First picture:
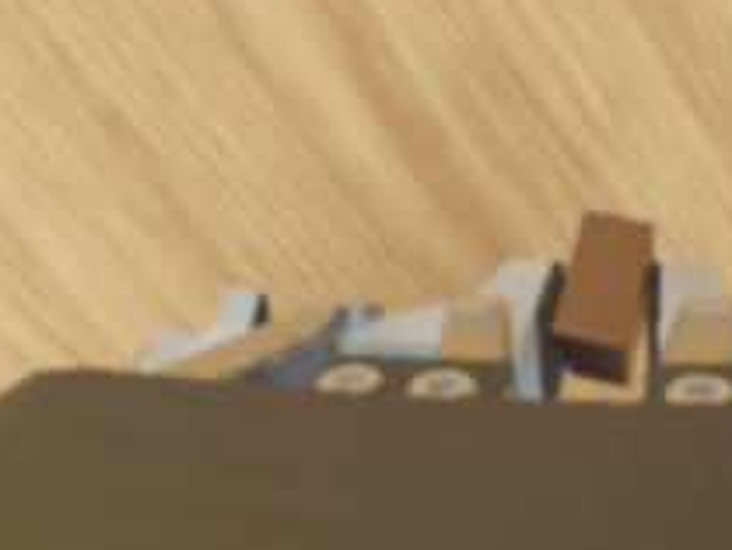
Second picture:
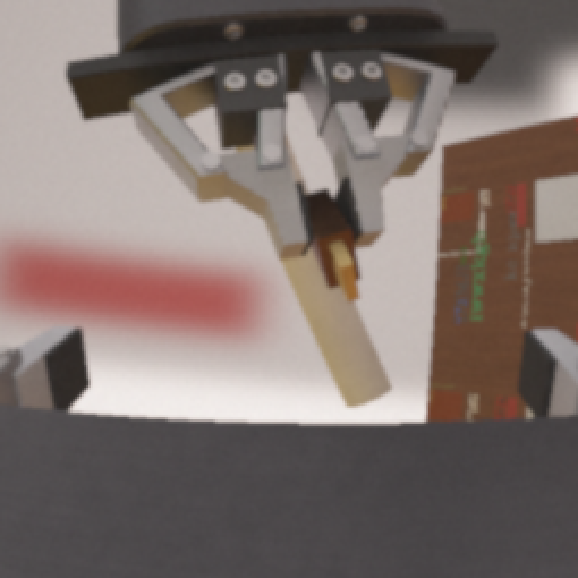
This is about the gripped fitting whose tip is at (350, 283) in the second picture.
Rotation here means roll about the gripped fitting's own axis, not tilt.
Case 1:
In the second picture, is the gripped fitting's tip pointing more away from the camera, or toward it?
toward

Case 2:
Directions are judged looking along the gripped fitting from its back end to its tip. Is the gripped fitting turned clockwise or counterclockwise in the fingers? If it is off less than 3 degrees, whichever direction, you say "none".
clockwise

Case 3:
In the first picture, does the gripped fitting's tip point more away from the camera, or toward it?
away
